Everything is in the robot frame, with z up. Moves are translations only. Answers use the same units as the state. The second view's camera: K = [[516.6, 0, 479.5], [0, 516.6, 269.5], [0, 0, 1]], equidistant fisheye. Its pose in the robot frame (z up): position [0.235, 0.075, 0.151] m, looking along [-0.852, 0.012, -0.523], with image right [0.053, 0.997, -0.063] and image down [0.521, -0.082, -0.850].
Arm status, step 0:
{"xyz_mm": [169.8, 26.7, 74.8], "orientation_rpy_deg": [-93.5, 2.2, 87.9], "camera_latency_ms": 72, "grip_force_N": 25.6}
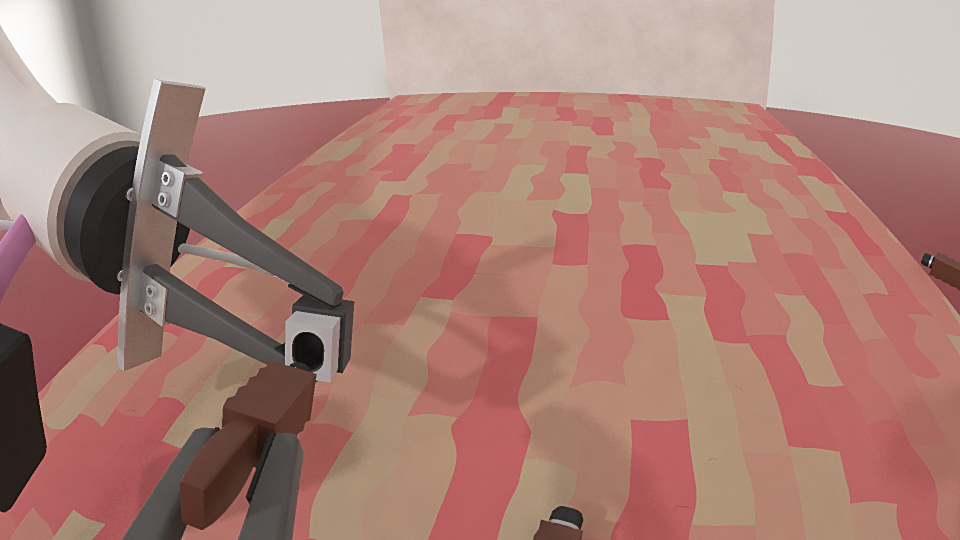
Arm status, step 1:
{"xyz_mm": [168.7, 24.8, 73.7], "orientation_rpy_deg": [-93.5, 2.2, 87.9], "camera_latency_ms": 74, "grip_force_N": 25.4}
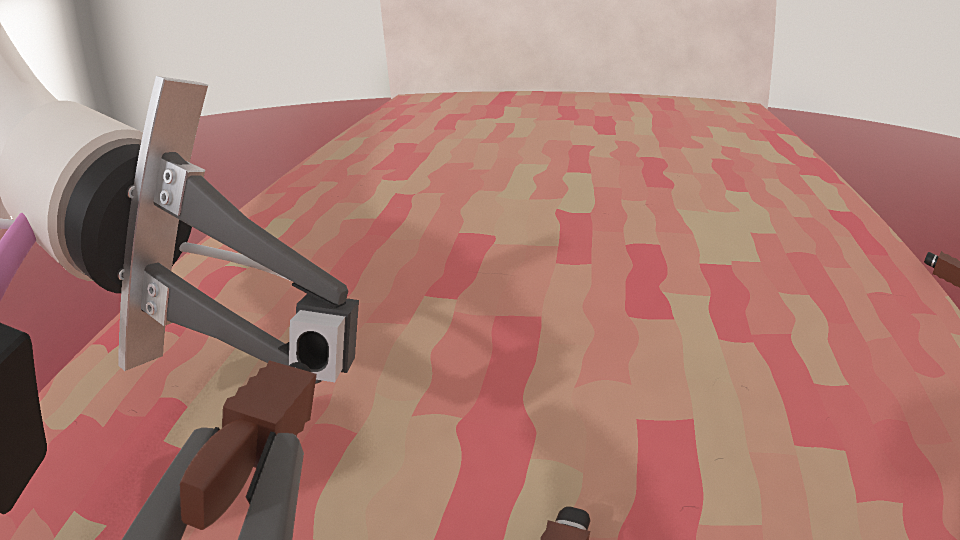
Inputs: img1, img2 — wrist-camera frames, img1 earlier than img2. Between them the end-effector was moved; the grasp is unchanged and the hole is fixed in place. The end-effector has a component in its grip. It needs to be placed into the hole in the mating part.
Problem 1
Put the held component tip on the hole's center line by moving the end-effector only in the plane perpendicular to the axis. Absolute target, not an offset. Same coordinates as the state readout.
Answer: [167.8, 25.5, 76.5]
